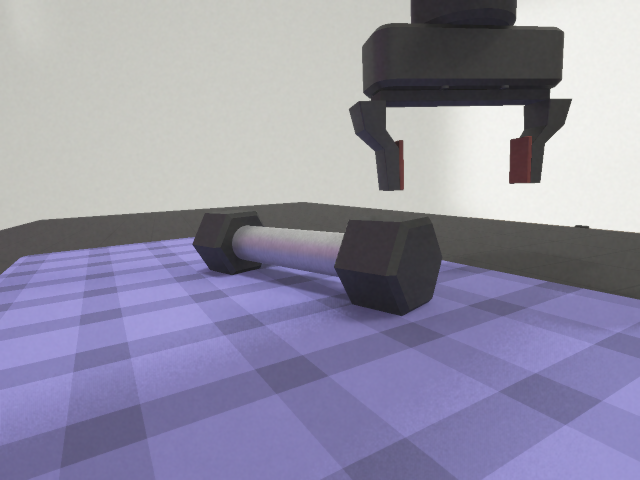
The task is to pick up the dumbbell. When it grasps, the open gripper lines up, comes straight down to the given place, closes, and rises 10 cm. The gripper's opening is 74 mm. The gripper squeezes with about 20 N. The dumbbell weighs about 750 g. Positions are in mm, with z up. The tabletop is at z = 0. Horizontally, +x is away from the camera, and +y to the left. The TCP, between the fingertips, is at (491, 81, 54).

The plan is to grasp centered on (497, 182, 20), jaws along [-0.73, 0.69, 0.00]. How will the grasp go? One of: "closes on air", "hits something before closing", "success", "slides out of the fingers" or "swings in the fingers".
success
